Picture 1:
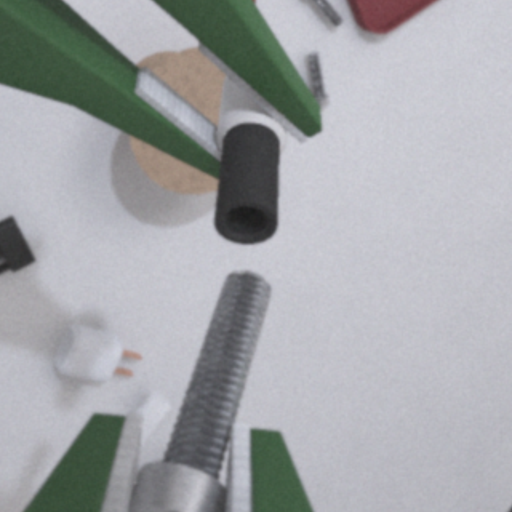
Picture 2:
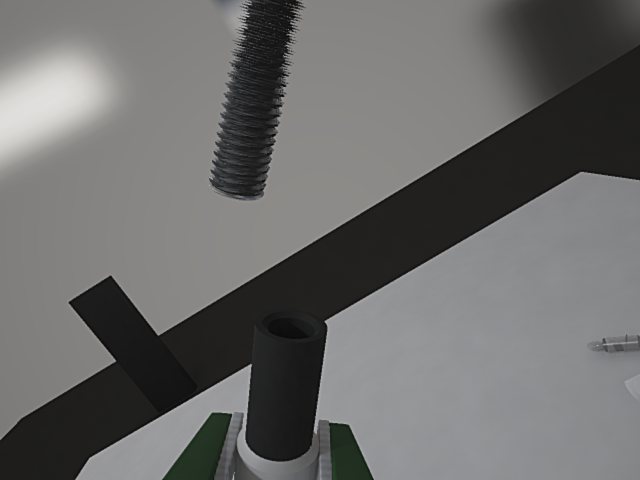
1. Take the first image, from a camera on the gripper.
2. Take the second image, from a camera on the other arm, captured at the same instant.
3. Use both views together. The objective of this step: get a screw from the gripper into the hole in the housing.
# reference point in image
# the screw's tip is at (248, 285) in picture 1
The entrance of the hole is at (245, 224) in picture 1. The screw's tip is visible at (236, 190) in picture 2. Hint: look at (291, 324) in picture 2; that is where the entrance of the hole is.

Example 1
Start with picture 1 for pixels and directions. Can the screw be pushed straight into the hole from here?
Not yet. Swing the screw's rear end 11 degrees right, pivoting on its leading end. Move the screw 1.2 mm left and 13.4 mm away from the camera. Then slide it straight in.
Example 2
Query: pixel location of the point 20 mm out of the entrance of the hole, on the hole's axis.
(239, 309)
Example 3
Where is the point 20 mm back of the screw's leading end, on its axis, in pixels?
(213, 397)
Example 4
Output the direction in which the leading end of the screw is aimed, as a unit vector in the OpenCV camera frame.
[0.24, -0.64, 0.73]
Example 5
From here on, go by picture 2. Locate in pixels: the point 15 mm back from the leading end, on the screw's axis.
(257, 81)
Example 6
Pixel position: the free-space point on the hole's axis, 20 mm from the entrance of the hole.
(303, 214)
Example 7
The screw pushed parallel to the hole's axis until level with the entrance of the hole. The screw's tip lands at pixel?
(225, 344)
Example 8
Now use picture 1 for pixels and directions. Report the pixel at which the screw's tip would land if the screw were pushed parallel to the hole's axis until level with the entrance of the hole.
(255, 177)
